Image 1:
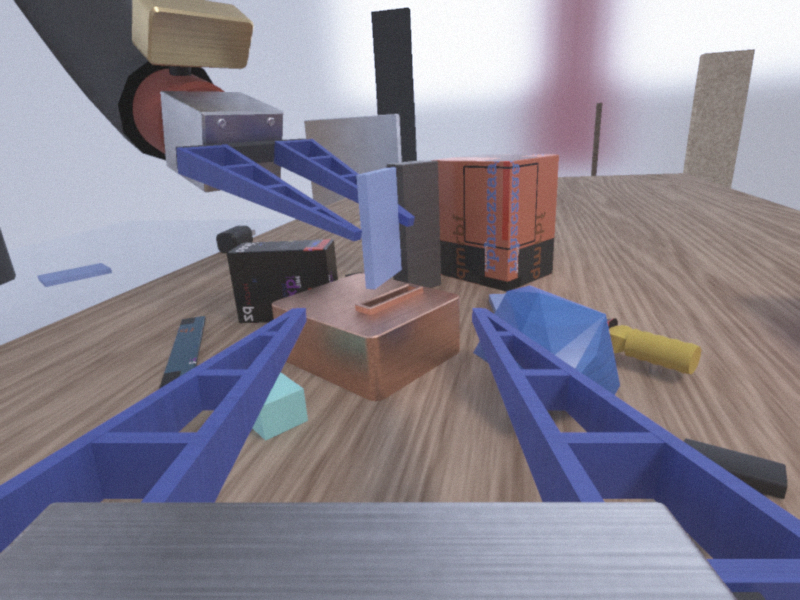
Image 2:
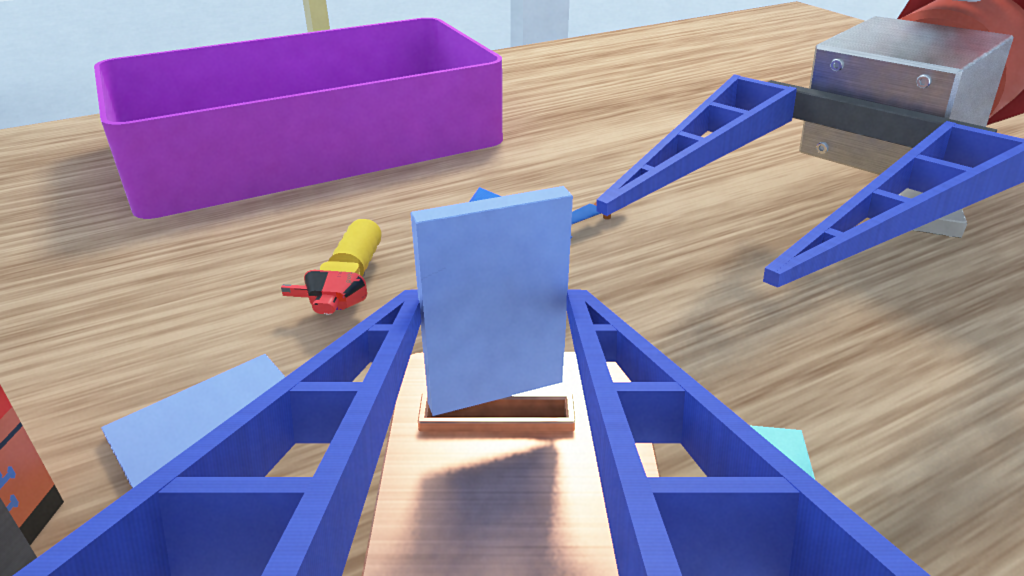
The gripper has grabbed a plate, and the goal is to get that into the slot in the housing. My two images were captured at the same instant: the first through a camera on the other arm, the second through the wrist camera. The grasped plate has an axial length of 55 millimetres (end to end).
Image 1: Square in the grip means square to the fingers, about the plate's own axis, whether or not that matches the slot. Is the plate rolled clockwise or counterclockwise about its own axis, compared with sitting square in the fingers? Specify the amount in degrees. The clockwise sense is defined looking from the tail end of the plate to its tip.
Counterclockwise, 20°
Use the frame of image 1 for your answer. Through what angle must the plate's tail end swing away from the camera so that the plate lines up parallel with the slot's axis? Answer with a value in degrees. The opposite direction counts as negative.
0
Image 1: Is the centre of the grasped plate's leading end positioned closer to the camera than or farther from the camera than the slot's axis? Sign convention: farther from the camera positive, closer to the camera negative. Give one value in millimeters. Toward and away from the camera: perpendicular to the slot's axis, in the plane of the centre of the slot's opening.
2.4
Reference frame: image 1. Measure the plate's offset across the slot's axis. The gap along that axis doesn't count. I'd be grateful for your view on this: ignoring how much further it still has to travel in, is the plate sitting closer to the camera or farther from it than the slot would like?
farther
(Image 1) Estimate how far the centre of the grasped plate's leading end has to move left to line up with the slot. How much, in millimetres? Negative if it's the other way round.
-2.4
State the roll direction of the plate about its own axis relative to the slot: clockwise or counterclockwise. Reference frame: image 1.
Counterclockwise
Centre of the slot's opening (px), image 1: (390,294)
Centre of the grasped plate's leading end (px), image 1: (384,279)
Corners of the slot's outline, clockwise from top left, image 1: (360,303), (408,284), (417,286), (370,306)
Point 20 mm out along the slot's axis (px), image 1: (387,258)
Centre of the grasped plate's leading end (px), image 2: (496,393)
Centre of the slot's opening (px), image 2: (496,406)
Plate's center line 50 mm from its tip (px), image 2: (493,224)
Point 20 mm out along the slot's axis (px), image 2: (496,349)
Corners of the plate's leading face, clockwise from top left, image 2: (427,403), (555,371), (562,383), (432,416)
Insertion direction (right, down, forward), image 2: [0.00, 0.83, 0.56]
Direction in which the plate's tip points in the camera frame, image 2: [0.00, 0.83, 0.56]
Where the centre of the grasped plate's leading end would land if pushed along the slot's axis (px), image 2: (496,415)
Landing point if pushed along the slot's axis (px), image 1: (385,293)
